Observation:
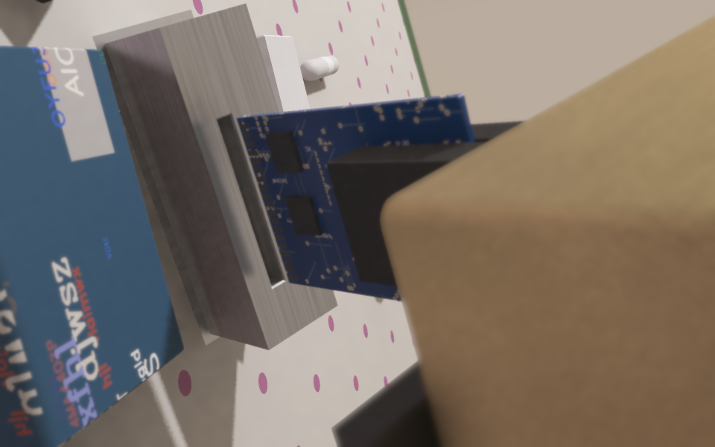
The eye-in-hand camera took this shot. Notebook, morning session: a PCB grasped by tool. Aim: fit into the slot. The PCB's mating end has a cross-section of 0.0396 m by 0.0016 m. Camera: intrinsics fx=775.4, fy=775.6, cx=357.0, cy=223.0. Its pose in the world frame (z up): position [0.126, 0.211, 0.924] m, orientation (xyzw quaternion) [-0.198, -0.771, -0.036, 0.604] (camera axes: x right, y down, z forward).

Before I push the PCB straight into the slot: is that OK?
Not yet. Shift the PCB 1.9 mm farther from the camera. Then push it straight in.
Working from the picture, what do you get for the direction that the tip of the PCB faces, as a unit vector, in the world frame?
[-0.56, 0.00, -0.83]
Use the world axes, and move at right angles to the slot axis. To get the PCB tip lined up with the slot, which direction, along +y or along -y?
+y
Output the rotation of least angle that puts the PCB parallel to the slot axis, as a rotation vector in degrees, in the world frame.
[0, 0, 0]
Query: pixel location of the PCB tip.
(265, 202)
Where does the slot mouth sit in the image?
(252, 203)
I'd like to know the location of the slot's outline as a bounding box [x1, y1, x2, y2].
[217, 114, 284, 286]
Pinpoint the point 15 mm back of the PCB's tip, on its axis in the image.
(308, 203)
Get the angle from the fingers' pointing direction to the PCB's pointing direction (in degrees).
0
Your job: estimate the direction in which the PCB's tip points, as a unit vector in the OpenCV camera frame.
[-0.68, -0.04, 0.73]
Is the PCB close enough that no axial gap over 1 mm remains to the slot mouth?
No
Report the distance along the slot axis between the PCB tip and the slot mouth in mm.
7.9 mm
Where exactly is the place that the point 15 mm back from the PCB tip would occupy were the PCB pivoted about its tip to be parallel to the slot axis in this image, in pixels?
(308, 203)
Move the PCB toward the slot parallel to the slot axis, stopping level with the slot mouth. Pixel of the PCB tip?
(245, 201)
